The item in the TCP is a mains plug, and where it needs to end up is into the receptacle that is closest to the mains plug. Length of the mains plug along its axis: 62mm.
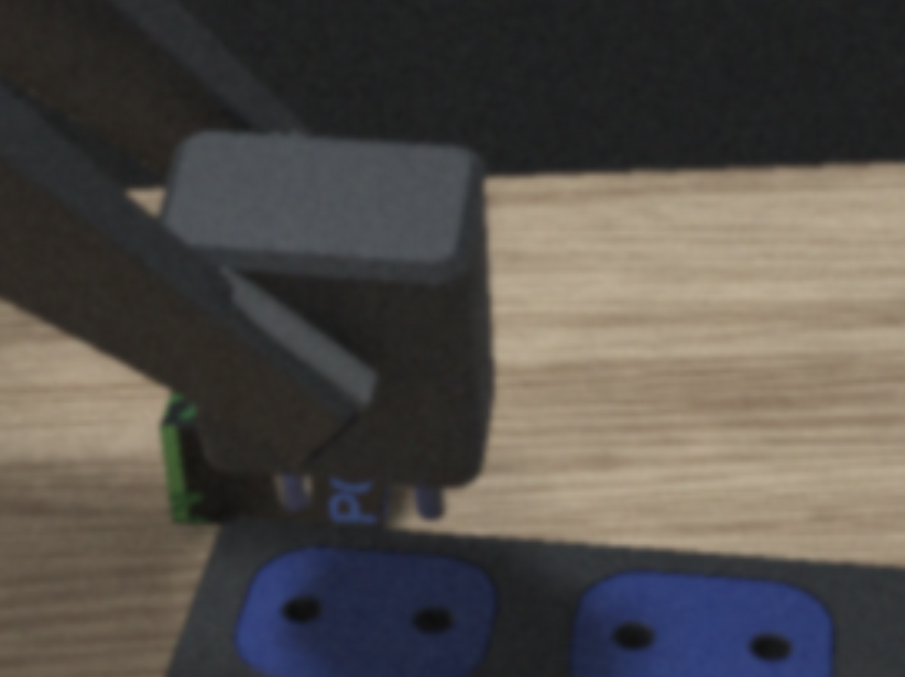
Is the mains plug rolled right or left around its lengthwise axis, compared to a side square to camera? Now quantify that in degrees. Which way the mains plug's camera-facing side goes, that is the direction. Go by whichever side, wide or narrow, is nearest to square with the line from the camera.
left, 16°
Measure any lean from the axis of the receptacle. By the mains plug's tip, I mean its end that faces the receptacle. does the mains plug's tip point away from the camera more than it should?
yes
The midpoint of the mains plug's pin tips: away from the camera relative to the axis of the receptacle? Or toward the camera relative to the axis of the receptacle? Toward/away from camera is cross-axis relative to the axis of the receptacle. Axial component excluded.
away
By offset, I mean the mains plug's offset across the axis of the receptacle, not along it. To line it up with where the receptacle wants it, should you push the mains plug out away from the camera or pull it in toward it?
Pull in
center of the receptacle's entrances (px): [367, 614]
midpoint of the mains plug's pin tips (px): [363, 504]
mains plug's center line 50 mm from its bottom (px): [328, 265]
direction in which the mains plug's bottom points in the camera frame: [0.06, 0.50, 0.86]
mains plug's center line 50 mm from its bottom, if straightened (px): [342, 181]
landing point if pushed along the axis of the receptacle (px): [370, 603]
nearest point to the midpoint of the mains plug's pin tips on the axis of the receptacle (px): [360, 515]
